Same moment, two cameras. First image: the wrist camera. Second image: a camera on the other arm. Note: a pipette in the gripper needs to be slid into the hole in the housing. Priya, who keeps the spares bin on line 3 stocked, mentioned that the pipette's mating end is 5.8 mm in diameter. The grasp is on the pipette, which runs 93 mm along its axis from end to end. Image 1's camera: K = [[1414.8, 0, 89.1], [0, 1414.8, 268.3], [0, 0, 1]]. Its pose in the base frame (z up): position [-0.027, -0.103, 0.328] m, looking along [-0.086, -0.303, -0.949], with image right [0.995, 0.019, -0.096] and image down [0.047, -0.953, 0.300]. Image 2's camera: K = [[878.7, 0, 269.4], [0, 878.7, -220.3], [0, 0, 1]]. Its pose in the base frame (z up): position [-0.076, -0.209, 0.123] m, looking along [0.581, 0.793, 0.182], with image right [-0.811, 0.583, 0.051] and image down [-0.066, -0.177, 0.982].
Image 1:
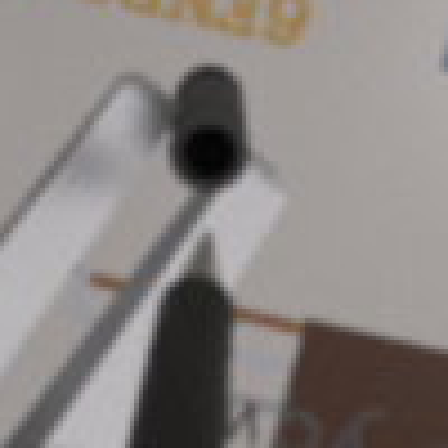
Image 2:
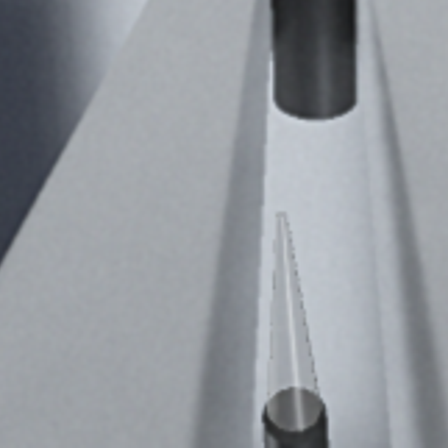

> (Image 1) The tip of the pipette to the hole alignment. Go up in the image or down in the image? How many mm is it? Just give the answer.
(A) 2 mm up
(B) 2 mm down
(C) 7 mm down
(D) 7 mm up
D
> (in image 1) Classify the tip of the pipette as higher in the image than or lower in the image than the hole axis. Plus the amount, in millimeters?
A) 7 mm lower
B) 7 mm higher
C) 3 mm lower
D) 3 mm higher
A
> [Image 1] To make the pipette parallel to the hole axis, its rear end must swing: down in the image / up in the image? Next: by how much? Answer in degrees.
0°
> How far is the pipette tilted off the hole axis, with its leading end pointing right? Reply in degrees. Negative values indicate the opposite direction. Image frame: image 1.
2
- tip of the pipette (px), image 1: [207, 235]
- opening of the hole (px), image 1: [209, 152]
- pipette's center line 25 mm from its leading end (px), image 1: [195, 317]
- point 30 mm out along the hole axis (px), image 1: [209, 231]
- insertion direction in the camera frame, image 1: [0.08, -0.32, 0.95]
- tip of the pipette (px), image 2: [281, 214]
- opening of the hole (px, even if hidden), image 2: [315, 97]
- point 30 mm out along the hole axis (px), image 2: [320, 342]
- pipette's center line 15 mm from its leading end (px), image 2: [290, 344]
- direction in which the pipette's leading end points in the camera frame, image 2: [-0.06, -0.99, -0.15]
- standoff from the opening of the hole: 10 mm
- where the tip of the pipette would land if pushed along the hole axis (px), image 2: [279, 126]
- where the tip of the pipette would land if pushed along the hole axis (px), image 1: [207, 209]
